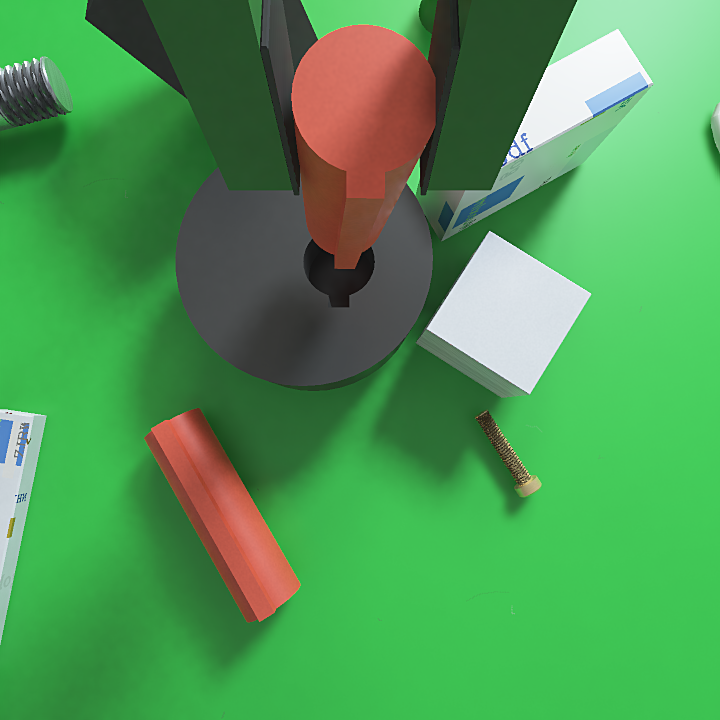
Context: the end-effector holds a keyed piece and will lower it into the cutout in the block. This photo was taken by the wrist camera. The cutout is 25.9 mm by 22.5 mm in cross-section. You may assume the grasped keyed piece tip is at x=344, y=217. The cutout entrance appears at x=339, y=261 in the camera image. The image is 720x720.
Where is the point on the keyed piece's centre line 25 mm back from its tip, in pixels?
x=349, y=191
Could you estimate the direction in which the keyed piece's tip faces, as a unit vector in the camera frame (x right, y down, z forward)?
[-0.07, -0.02, 1.00]
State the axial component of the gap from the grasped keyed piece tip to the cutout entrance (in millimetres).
21.6
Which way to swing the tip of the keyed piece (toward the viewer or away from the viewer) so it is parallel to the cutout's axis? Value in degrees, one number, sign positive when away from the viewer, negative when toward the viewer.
-7
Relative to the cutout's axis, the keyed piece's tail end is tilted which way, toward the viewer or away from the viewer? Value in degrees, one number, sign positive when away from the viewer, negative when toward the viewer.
-7
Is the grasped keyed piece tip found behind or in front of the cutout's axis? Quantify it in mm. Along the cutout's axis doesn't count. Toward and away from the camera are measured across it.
6.1 mm behind
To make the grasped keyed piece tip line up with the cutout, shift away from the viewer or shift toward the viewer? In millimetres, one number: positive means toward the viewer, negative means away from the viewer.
6.1
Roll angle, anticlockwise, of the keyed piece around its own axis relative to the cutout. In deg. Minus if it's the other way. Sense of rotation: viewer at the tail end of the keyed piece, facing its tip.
0
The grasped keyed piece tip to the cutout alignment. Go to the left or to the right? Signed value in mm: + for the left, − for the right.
3.0
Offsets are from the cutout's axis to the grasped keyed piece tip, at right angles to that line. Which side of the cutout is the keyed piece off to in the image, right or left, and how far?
Right, 3.0 mm
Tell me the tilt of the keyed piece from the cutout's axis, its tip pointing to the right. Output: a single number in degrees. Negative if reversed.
-3
